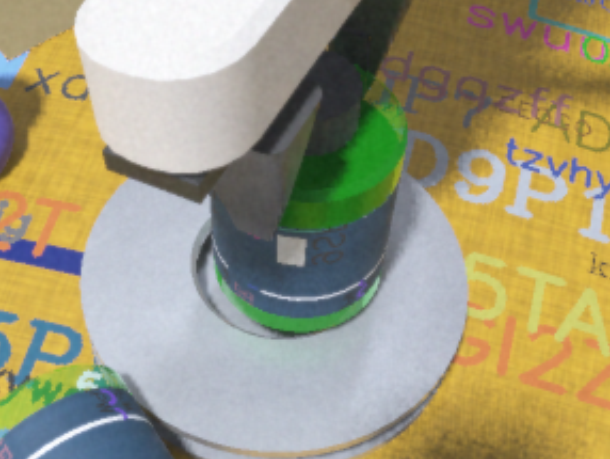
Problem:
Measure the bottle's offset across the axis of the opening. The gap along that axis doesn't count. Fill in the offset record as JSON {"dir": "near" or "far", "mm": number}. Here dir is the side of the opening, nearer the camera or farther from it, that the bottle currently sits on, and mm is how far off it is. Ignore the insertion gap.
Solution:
{"dir": "near", "mm": 2}

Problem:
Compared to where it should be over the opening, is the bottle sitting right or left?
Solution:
right

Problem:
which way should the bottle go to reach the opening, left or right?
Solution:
left
